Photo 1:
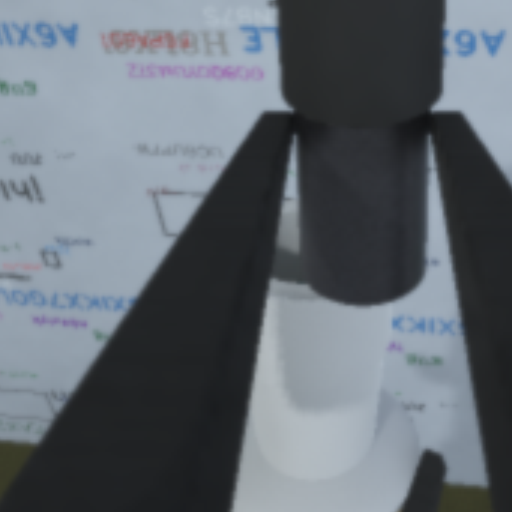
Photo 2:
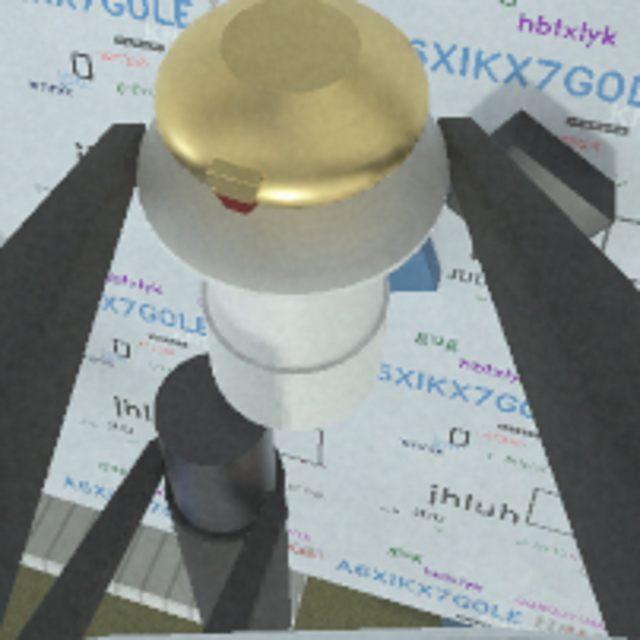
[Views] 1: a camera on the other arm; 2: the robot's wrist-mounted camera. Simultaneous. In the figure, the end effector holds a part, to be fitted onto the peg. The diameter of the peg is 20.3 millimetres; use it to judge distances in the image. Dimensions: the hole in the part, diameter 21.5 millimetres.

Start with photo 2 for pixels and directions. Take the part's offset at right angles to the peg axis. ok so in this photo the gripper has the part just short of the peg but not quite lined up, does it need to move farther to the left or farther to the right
farther to the left
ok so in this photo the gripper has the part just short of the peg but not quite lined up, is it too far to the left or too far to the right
too far to the right
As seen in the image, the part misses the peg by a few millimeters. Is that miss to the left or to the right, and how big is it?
To the right, 15 mm
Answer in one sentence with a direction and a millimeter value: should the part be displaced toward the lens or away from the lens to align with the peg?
It should be displaced 6 mm toward the lens.
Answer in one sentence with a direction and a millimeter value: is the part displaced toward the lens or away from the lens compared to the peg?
It is displaced 6 mm away from the lens.
